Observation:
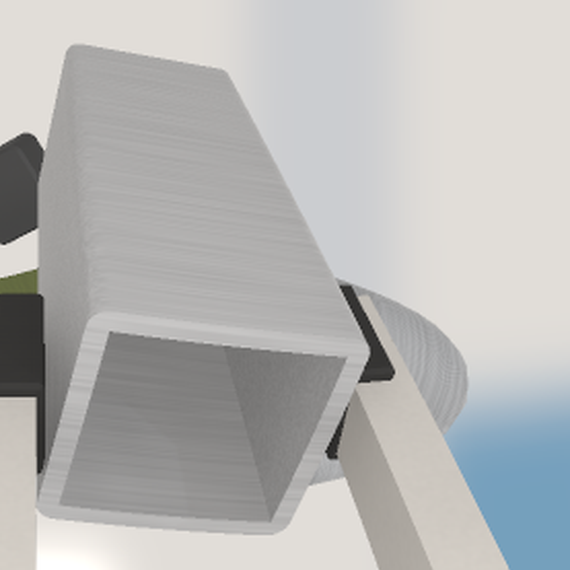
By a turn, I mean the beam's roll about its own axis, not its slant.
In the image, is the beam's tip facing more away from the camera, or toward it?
away
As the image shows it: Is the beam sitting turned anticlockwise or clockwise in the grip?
clockwise
